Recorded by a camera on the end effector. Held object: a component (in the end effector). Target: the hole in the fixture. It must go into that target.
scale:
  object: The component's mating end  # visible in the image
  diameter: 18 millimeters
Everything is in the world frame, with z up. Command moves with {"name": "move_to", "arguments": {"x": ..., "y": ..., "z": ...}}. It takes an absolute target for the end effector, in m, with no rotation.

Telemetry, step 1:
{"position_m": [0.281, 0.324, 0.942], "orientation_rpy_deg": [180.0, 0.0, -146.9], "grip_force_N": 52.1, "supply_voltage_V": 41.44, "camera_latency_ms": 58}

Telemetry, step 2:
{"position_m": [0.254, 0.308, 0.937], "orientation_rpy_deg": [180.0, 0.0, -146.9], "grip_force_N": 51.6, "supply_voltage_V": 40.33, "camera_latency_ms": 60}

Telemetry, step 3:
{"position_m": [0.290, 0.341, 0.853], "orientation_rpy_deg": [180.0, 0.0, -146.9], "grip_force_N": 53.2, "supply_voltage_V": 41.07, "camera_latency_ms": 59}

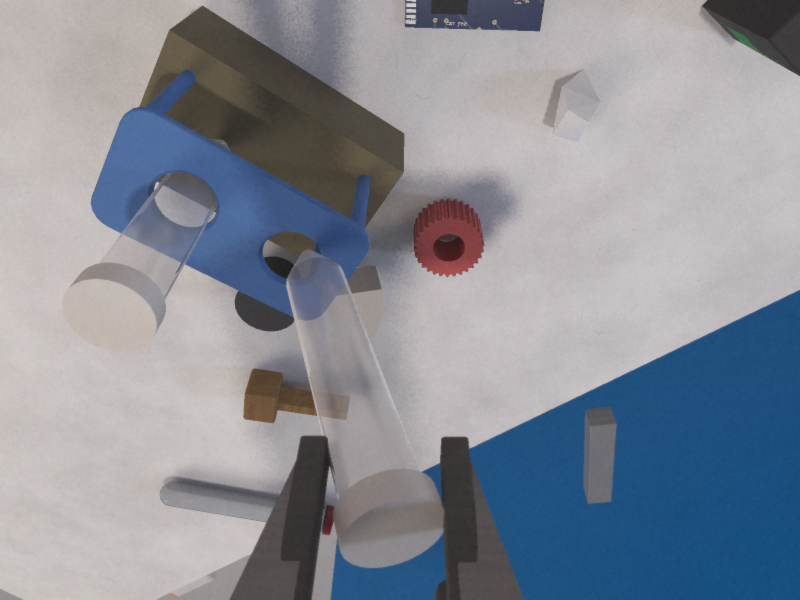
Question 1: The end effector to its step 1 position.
{"name": "move_to", "arguments": {"x": 0.281, "y": 0.324, "z": 0.942}}
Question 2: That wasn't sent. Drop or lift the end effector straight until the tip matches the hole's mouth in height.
{"name": "move_to", "arguments": {"x": 0.290, "y": 0.341, "z": 0.851}}
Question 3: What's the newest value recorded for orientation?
[180.0, 0.0, -146.9]
